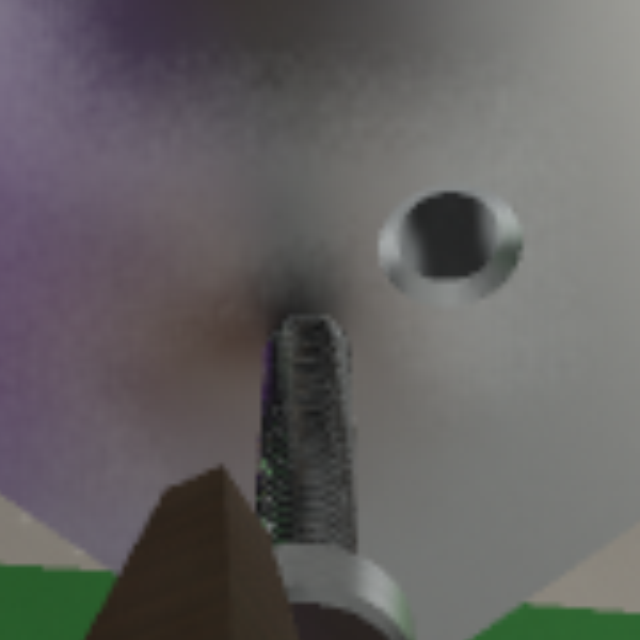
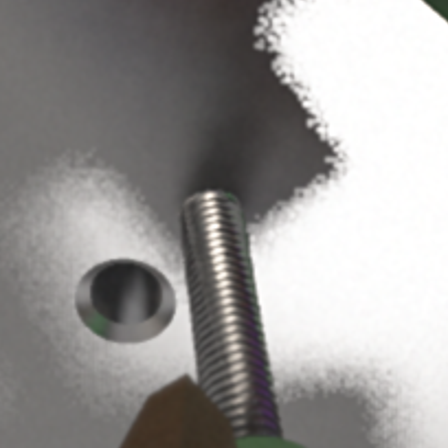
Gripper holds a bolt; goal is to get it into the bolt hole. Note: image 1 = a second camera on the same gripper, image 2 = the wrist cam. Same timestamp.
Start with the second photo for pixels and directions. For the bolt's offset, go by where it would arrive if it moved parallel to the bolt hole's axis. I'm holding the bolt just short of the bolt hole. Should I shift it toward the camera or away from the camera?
I should shift it away from the camera.
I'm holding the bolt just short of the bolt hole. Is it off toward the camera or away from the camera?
It's off toward the camera.
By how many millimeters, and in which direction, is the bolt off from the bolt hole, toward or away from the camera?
13 mm toward the camera
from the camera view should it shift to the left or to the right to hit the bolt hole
to the left
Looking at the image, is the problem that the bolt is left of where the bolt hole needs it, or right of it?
It's right of it.
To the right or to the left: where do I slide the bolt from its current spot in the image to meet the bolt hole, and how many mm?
To the left, 10 mm
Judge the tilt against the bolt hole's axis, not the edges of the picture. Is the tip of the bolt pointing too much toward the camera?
Yes
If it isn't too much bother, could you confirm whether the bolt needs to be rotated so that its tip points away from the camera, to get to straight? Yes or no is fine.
Yes
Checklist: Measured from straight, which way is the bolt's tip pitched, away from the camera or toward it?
The tip is pitched 5° toward the camera.
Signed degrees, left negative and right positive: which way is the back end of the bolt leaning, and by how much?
+4°
